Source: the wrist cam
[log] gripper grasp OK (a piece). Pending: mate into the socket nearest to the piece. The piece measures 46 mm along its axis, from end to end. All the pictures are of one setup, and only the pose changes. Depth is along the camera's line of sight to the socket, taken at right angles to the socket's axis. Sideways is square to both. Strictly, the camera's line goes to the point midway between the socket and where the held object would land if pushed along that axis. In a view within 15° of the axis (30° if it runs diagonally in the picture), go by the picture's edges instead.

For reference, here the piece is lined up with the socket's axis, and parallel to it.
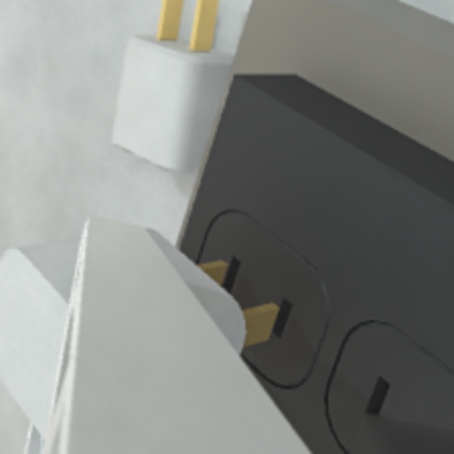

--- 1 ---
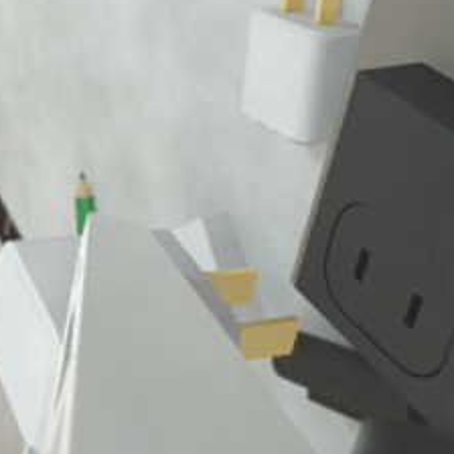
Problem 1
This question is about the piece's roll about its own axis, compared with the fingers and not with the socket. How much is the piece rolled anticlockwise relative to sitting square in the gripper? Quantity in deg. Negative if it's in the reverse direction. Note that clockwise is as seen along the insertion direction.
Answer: -1

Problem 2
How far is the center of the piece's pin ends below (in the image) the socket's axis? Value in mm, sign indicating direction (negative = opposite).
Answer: -2
